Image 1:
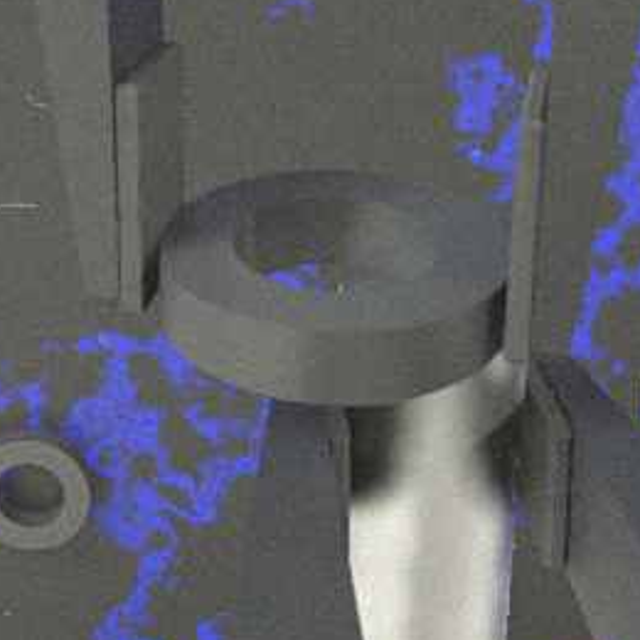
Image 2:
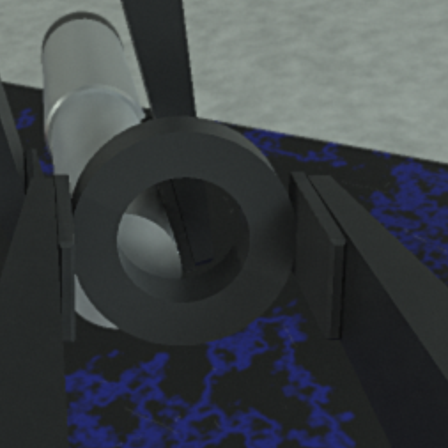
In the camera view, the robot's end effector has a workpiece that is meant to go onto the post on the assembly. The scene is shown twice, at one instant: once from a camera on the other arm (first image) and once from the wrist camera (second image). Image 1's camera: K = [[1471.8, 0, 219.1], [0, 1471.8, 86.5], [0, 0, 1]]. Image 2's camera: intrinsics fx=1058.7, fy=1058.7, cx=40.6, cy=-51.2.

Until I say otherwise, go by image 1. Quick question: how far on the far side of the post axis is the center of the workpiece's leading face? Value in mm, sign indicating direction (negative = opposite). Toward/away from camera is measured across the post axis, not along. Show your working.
Image 1: leading end at (334, 311), post at (435, 282)
Image 2: leading end at (176, 219), post at (120, 271)
Let g be the gap along the axis, d the offset away from image 1's camera, and s the offset to the right in image 1
s ≈ -8.7 mm
In image 1 it looks -3.1 mm out along the axis: 0.88 g + 0.48 d + 0.02 s = -3.1
In image 2 it looks -5.5 mm out along the axis: 0.45 g + 0.89 d - 0.02 s = -5.5
Solving: g = 0.2 mm, d = -6.5 mm
So: -6.5
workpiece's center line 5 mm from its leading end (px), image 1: (335, 259)
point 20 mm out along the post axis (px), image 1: (444, 72)
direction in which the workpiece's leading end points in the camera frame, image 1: [0.01, 0.93, 0.36]
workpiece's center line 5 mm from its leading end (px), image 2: (181, 235)
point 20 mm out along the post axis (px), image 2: (133, 348)
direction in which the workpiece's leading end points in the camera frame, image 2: [-0.01, -0.16, 0.99]
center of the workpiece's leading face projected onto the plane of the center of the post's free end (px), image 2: (176, 218)
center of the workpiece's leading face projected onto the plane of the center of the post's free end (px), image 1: (334, 313)
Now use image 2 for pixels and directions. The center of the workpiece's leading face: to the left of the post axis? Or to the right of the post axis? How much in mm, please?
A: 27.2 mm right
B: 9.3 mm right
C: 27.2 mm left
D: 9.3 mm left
B
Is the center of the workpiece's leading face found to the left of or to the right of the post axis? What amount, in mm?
right, 9.3 mm
